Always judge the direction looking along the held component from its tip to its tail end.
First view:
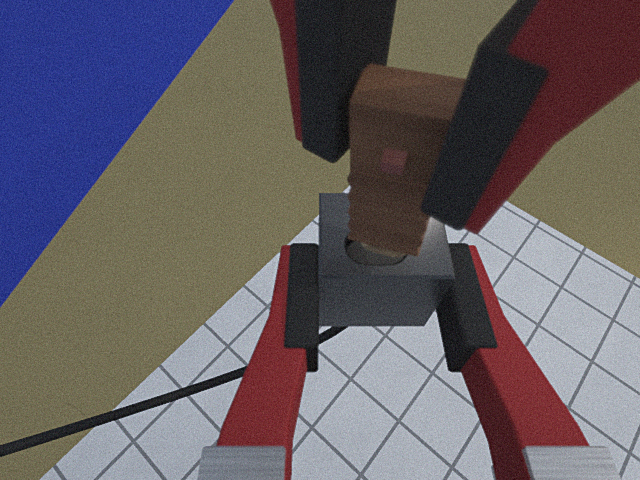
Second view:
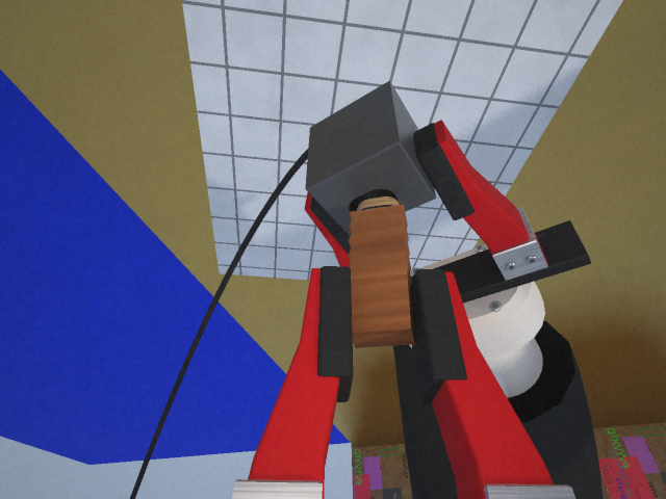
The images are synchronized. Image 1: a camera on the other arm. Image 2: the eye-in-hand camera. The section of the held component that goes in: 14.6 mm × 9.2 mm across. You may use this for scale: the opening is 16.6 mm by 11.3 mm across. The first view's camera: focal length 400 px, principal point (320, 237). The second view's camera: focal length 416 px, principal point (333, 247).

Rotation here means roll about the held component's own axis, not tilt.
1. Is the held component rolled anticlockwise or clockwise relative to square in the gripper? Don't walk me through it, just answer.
clockwise
